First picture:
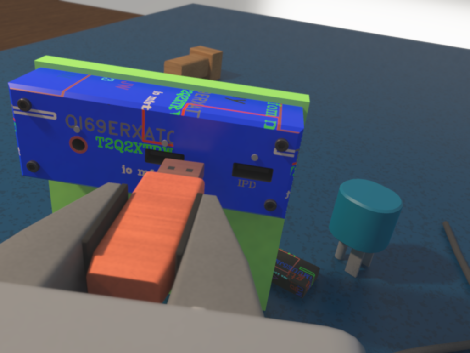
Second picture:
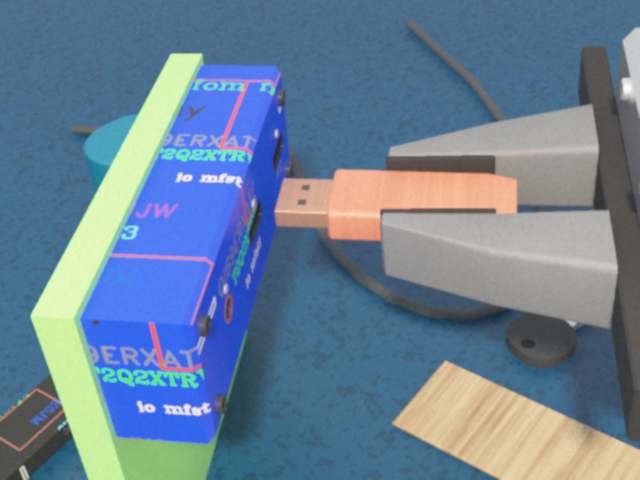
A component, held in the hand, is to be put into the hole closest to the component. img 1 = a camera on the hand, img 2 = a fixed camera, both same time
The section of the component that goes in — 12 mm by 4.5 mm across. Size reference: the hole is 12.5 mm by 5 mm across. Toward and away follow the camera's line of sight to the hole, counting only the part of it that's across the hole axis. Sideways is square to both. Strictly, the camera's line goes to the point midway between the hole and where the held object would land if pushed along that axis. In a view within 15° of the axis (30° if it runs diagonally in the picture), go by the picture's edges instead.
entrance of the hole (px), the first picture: (164, 158)
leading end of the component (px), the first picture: (184, 166)
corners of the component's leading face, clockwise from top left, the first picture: (165, 157), (204, 162), (203, 176), (165, 170)
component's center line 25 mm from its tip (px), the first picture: (162, 212)
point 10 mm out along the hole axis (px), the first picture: (155, 173)
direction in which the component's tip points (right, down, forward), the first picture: [0.12, -0.47, 0.87]
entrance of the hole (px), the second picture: (255, 222)
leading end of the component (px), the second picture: (279, 201)
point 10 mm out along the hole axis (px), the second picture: (300, 224)
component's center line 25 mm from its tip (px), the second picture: (390, 205)
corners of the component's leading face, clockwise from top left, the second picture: (283, 177), (285, 193), (276, 226), (273, 211)
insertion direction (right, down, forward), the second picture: [-0.99, -0.04, 0.16]
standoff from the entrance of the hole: 4.1 mm
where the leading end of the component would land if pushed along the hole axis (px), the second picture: (261, 201)
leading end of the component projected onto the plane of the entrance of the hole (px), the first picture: (187, 160)
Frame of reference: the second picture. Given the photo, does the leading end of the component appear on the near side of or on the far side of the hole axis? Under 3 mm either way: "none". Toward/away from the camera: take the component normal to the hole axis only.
far side
